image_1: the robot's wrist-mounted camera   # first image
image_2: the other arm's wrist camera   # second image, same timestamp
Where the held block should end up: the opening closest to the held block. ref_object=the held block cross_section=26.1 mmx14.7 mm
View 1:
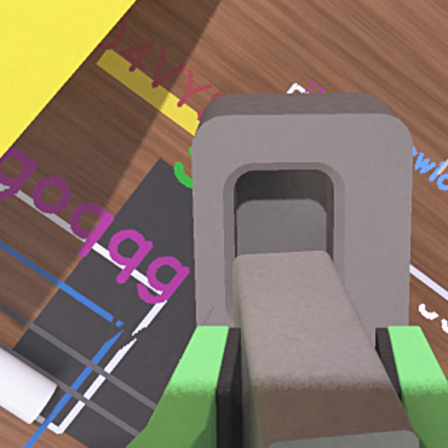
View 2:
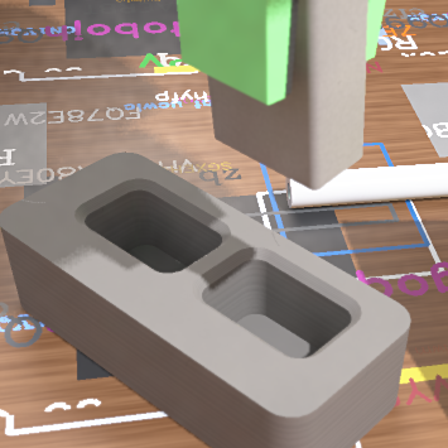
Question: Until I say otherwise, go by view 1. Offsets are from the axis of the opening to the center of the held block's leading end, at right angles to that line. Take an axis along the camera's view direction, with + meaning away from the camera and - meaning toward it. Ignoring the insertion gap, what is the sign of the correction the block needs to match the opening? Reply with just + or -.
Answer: +
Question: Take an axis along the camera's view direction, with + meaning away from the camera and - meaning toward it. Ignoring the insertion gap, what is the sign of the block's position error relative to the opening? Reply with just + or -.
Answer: -
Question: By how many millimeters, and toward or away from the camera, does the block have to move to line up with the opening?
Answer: 0.7 mm away from the camera.
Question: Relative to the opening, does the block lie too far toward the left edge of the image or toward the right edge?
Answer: It lies too far toward the left edge.
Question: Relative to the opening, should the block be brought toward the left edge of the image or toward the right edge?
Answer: It should be brought toward the right edge.
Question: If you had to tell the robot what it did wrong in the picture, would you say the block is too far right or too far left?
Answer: I'd say it's too far left.
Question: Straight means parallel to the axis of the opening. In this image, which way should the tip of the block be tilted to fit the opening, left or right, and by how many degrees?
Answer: Right, 5 degrees
